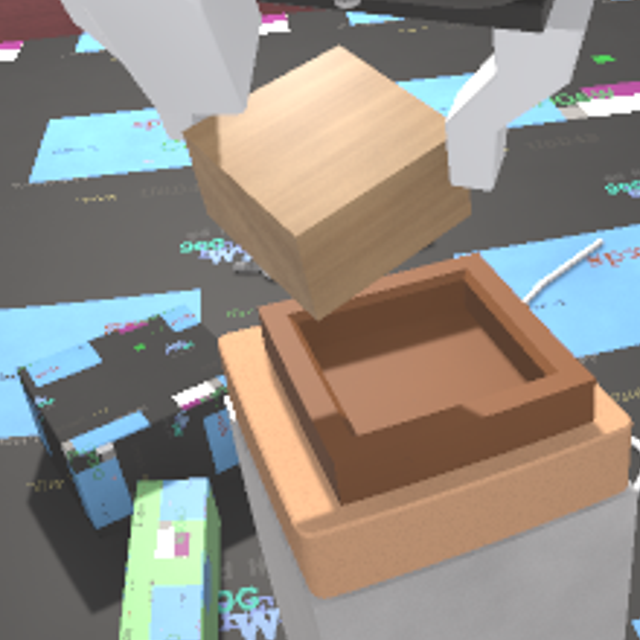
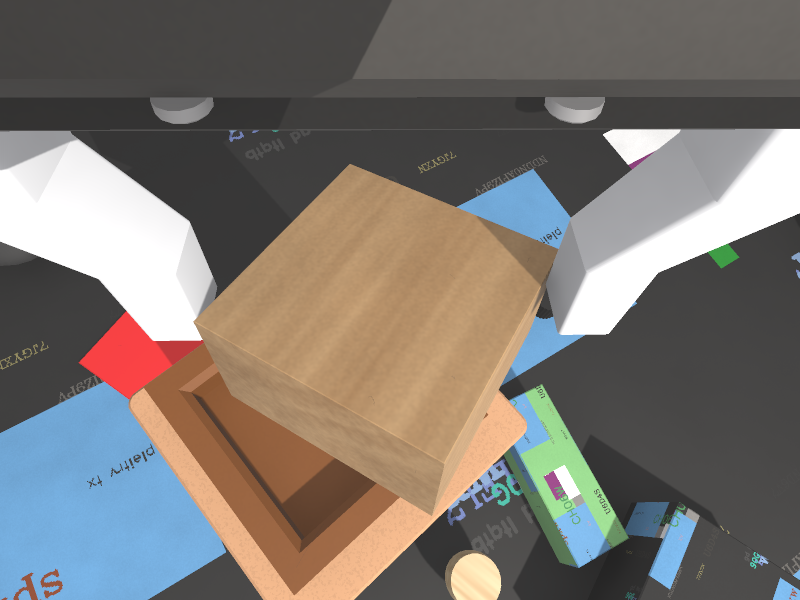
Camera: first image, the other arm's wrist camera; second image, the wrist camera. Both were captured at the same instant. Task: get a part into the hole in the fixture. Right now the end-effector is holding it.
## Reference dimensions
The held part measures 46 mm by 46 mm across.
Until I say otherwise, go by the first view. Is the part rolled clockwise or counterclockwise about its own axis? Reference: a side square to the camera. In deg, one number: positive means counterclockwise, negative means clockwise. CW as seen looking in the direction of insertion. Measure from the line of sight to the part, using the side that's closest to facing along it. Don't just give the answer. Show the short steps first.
Across its bottom, its midline runs from (258, 265) to (408, 169)
Square to the camera, that would run from (242, 233) to (429, 196)
So it's rolled about 29° counterclockwise
So: 29
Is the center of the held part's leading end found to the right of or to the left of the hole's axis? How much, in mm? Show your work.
Bottom at (336, 215), hole at (415, 343)
Gap along the axis ≈ 36.4 mm
Pushed straight in, it lands at (349, 337)
Its miss has a component of 64.7 px left
Scale that way ≈ 3.9 px/mm
Offset = 64.7 / 3.9 = 16.6 mm
So: 16.6 mm left
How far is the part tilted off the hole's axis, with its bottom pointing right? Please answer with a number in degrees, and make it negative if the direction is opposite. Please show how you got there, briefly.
Bottom at (336, 215)
20 mm back along its center line: (323, 153)
If it were straight, that would be at (328, 140)
The difference has a component of 5.6 px left
At about 4.34 px/mm, that's 5.6 / 4.34 = 1.3 mm
Its top leans asin(1.3 / 20) = 4° that way, so its bottom points right
So: 4
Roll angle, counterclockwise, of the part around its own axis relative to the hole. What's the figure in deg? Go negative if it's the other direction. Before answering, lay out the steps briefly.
Across its bottom, its midline runs from (258, 265) to (408, 169)
Matched to the hole, that would run from (246, 246) to (423, 184)
So it's rolled about 18° counterclockwise
So: 18
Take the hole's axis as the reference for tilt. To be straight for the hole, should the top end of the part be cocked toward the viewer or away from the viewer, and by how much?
Away from the viewer, 15°
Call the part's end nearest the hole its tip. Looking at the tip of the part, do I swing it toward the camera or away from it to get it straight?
Toward
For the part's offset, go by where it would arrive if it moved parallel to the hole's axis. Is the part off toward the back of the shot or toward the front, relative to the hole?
Toward the back
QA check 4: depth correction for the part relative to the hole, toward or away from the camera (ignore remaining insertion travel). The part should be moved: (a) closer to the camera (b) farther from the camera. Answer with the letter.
a
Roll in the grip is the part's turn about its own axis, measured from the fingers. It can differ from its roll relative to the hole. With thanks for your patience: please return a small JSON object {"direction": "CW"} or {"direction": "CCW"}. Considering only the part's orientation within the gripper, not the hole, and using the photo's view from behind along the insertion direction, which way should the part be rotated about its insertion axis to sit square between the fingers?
{"direction": "CCW"}
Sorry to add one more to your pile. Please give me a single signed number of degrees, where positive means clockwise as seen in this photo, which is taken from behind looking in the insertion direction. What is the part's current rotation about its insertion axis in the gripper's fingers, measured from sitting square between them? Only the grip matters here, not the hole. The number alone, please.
32
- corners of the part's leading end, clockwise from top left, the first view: (207, 214), (352, 127), (471, 214), (317, 322)
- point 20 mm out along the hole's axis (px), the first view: (410, 279)
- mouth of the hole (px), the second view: (318, 401)
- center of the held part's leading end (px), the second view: (387, 361)
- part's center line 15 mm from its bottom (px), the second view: (387, 321)
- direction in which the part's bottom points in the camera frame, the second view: [-0.02, 0.59, 0.80]
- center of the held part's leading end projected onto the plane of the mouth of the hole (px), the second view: (381, 394)
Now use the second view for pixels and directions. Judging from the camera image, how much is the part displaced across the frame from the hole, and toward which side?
17.3 mm toward the right
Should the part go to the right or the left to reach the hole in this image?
The left
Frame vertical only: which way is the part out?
Toward the top
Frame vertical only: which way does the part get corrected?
Toward the bottom
